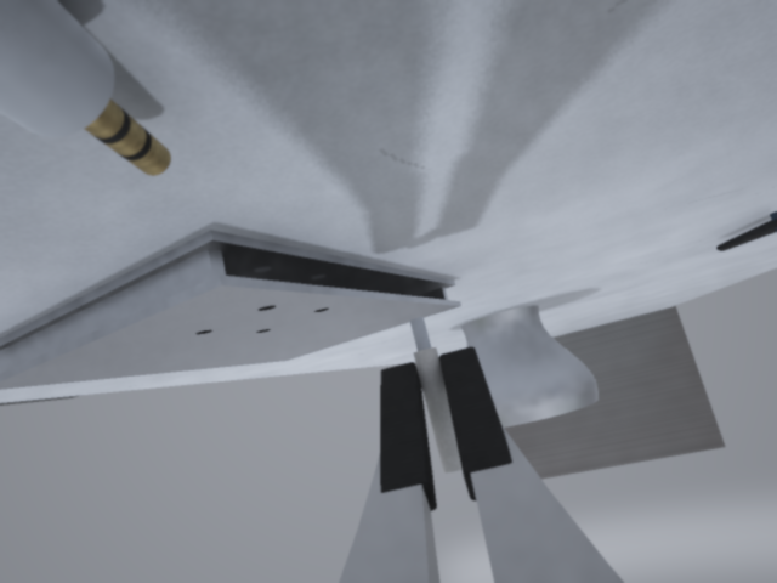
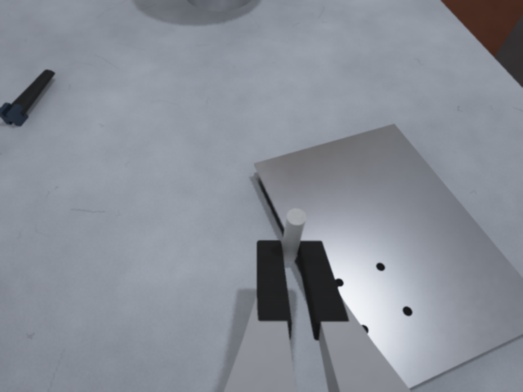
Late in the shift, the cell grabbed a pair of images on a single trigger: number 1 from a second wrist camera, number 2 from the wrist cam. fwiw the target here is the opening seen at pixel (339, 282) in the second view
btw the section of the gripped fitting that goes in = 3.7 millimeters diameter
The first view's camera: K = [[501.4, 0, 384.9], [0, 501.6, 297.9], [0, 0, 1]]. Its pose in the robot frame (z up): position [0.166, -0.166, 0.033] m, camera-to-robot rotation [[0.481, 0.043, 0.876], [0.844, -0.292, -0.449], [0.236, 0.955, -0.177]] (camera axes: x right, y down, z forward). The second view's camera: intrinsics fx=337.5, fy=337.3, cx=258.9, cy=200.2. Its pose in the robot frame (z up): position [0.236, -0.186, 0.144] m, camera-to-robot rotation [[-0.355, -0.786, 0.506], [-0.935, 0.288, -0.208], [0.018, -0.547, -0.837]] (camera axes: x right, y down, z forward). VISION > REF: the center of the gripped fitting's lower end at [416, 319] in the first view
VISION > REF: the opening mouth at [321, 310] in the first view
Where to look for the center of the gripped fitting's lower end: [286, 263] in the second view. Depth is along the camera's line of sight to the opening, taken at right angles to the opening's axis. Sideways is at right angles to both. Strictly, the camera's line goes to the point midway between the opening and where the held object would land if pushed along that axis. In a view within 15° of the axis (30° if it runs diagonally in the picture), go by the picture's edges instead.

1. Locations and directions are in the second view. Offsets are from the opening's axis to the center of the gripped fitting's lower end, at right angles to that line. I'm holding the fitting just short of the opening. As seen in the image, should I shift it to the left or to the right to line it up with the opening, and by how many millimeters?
To the right, 22.1 mm
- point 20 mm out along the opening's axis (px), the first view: [339, 389]
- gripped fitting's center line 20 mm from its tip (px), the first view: [437, 397]
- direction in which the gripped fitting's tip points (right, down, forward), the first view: [-0.24, -0.95, 0.18]
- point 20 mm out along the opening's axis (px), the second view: [351, 263]
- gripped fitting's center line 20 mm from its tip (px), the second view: [291, 241]
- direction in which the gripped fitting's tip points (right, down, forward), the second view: [-0.01, 0.55, 0.84]
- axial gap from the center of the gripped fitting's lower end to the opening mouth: 7.6 mm
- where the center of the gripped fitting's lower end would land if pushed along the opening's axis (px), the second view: [285, 271]
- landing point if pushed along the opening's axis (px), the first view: [409, 290]
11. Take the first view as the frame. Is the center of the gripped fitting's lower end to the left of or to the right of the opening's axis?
right
